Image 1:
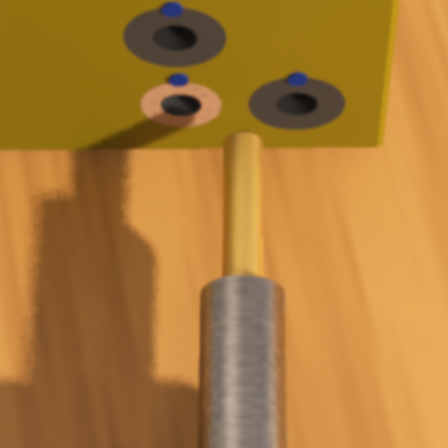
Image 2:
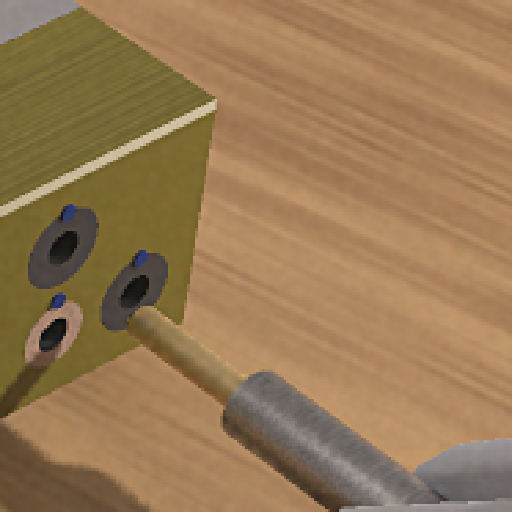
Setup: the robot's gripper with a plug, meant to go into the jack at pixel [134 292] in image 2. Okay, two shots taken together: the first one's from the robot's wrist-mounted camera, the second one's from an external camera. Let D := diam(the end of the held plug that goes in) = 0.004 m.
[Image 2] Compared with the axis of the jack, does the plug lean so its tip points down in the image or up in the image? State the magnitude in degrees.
0°

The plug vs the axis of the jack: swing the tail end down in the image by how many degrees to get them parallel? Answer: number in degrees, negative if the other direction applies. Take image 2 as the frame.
0

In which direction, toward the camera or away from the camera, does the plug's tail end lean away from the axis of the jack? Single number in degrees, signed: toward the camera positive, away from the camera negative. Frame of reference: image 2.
0

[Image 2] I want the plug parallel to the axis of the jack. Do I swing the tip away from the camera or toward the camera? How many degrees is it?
0°

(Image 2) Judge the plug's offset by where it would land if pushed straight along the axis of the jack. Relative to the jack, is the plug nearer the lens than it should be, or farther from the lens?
Nearer

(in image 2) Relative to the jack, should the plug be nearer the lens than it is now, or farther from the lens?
Farther
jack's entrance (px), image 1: (296, 103)
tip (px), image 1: (242, 137)
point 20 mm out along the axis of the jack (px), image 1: (300, 271)
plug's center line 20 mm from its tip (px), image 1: (242, 312)
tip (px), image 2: (136, 317)
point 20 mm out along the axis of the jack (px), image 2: (257, 383)
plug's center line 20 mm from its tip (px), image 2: (262, 412)
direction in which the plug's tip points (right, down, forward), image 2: [-0.58, -0.59, 0.56]
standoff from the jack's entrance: 6 mm
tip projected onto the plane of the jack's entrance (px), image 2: (99, 290)
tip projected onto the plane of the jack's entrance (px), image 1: (242, 87)
